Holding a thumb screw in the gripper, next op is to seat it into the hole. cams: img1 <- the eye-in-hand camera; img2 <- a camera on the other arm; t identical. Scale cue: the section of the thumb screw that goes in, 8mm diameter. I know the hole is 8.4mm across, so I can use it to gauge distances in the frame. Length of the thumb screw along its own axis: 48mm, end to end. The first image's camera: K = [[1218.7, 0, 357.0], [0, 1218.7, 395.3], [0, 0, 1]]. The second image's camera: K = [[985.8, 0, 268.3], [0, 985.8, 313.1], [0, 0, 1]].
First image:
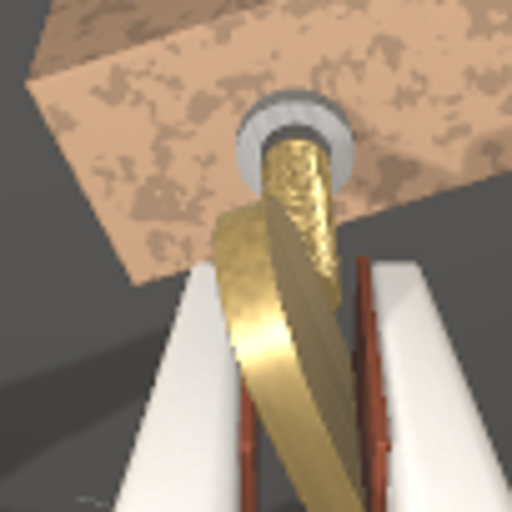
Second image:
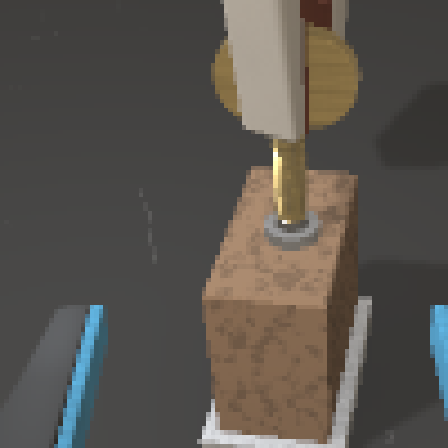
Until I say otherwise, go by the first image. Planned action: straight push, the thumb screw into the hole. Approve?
Yes. It's lined up and straight, so slide it straight in.
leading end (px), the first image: (296, 167)
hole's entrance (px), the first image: (295, 156)
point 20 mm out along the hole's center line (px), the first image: (299, 250)
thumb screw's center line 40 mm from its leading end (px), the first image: (304, 390)
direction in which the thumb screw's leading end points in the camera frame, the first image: [-0.06, -0.64, 0.77]
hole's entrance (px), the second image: (291, 222)
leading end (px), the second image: (291, 213)
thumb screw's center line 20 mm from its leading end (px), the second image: (288, 143)
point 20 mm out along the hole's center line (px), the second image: (289, 153)
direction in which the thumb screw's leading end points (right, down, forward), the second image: [0.05, 0.75, 0.65]
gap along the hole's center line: 2.7 mm
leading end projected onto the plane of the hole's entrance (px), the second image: (291, 222)
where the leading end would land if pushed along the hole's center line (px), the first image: (295, 156)
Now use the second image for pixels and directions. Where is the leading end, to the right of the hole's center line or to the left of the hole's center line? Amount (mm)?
0.0 mm
